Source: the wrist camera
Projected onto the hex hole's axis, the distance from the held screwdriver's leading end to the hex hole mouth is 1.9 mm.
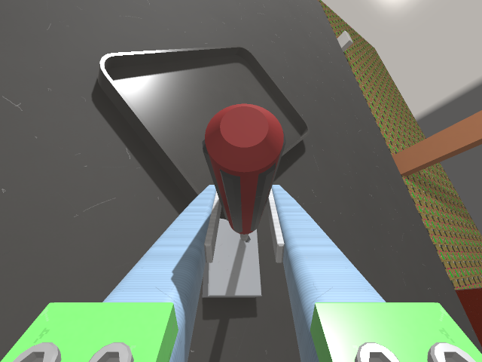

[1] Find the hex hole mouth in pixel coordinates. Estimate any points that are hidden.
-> (247, 238)

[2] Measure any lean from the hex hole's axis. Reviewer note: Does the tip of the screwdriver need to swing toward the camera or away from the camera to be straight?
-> The tip needs to swing 34° toward the camera.

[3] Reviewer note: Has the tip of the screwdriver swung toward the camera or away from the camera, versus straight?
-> The tip has swung 34° away from the camera.

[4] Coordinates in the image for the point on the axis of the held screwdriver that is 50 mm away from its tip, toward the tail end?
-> (244, 222)

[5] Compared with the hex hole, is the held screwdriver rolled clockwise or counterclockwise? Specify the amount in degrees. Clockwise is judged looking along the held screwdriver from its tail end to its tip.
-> Hard to tell from this view: somewhere between 28° clockwise and 10° counterclockwise. A closer look or another angle would help.

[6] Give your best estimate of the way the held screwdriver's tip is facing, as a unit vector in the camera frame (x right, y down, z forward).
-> [0.00, 0.36, 0.93]

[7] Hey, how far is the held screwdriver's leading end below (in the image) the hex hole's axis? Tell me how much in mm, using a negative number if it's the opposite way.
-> -2

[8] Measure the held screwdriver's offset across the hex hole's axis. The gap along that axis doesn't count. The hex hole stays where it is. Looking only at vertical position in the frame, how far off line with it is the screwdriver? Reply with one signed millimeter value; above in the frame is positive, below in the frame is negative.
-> +2 mm

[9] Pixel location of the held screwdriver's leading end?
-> (244, 237)

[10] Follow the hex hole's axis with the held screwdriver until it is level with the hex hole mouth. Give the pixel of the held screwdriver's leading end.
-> (242, 238)

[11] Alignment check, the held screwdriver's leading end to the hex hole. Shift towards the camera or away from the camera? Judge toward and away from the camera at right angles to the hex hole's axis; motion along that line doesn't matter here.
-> Away

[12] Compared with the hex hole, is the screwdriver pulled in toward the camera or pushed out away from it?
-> Pulled in

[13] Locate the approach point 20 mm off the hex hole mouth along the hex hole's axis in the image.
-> (264, 230)
